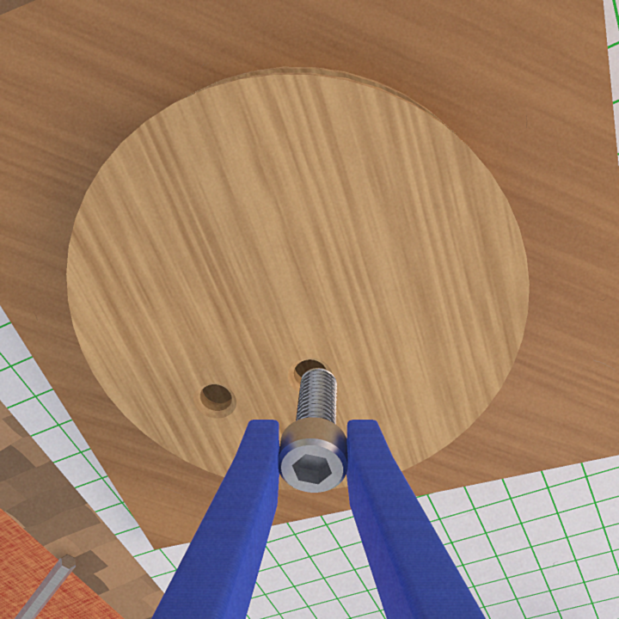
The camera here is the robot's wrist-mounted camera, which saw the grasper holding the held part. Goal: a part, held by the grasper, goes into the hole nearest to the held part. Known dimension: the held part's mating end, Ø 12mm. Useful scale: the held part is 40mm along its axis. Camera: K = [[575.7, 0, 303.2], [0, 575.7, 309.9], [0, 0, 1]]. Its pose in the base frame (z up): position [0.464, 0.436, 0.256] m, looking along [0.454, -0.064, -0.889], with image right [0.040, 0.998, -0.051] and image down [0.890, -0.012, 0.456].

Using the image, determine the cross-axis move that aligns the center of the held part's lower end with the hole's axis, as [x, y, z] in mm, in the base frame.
[10.9, -3.9, 0.0]
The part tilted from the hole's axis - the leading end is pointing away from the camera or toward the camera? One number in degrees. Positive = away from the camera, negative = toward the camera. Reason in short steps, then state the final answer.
If it were straight, the part would be seen about 34° from end-on
It's seen about 34° from end-on
Its tail end leans 34 - 34 = 0°
So: 0
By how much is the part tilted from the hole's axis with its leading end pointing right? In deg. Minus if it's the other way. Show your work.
Leading end at [318, 382]
30 mm back along its center line: [313, 444]
If it were straight, that would be at [315, 444]
The difference has a component of 1.7 px left
At about 3.63 px/mm, that's 1.7 / 3.63 = 0.5 mm
Its tail end leans asin(0.5 / 30) = 1° that way, so its leading end points right
So: 1
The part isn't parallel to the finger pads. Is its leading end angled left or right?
right
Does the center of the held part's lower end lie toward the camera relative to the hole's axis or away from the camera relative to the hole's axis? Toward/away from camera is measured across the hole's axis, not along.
toward
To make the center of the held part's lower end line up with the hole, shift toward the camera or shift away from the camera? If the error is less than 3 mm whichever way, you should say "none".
away
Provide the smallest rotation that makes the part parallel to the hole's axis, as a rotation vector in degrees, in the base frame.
[-1, 0, 0]
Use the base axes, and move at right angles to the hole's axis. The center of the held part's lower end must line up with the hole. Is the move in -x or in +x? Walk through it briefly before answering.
Move right ≈ -3.0 mm, along [0.08, 1.00, 0.00]
Move away from the camera ≈ 11.1 mm, along [1.00, -0.08, 0.00]
x: -3.0 × 0.08 + 11.1 × 1.0 = 10.9 mm
So: +x
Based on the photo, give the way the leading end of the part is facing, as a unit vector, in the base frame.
[0.00, 0.02, -1.00]
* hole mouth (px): [310, 376]
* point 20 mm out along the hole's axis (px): [307, 410]
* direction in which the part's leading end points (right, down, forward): [0.07, -0.46, 0.89]
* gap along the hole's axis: 19.6 mm
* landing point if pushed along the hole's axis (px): [320, 350]
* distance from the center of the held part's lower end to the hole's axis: 11.5 mm
